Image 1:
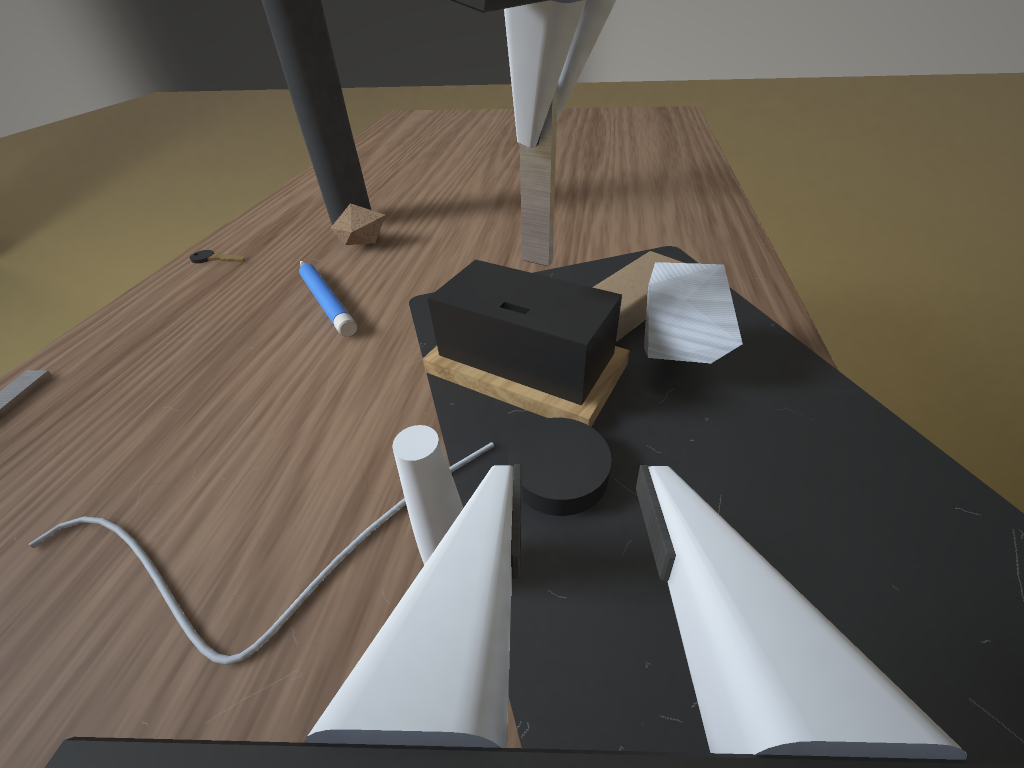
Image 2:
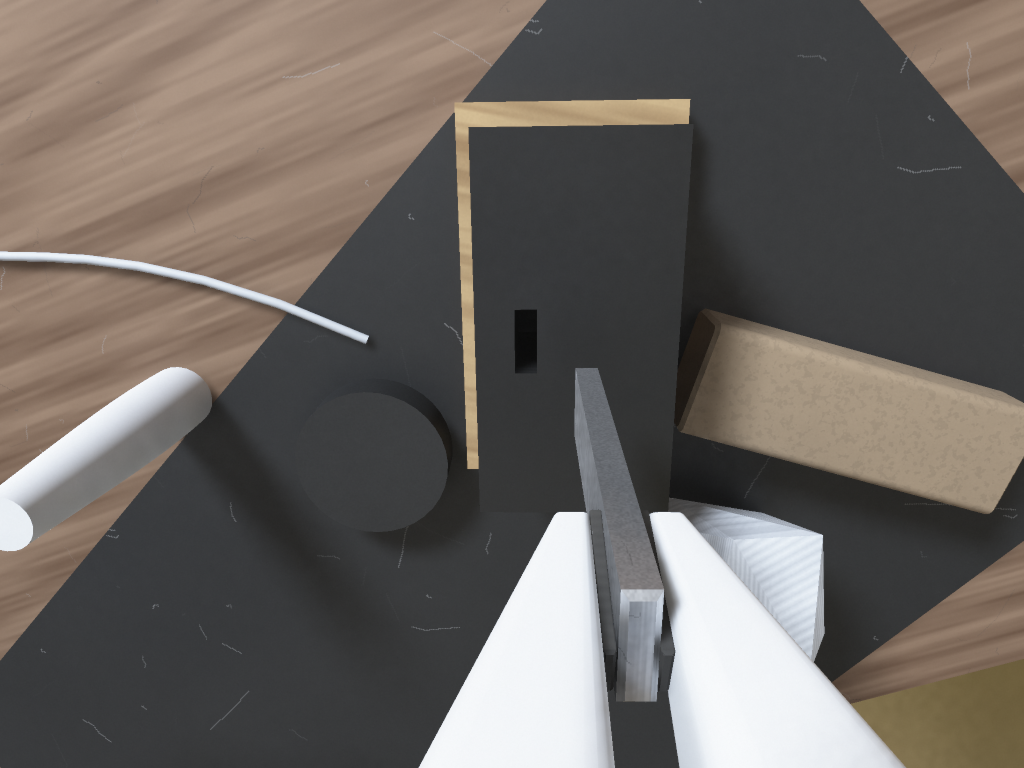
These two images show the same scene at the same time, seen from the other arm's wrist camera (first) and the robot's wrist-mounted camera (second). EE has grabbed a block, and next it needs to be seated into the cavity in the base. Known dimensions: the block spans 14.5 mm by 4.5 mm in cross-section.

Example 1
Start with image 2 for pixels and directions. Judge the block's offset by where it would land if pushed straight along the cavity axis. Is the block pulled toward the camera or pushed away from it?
pushed

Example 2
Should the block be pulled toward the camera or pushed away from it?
pulled

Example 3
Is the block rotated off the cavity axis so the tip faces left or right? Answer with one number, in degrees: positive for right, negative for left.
-0.5

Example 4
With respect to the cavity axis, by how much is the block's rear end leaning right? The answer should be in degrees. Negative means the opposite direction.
0.5

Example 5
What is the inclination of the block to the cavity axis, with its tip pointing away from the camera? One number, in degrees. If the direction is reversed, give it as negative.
-0.6

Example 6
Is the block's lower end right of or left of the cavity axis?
Right

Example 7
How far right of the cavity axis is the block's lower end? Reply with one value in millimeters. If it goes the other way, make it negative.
12
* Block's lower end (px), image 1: (537, 262)
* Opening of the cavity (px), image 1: (514, 308)
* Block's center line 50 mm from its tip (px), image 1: (537, 151)
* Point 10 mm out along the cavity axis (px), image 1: (513, 291)
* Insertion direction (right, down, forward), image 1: [0.05, 0.73, 0.68]
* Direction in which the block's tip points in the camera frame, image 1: [0.03, 0.73, 0.68]
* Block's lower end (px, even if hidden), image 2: (585, 400)
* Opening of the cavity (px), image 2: (525, 342)
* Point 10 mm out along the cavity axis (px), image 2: (525, 354)
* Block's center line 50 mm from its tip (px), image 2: (612, 525)
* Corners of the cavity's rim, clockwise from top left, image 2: (514, 309), (537, 309), (537, 373), (515, 373)
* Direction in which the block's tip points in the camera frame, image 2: [0.02, -0.33, 0.94]
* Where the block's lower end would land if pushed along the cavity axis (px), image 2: (579, 369)
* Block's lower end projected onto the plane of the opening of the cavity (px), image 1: (537, 299)
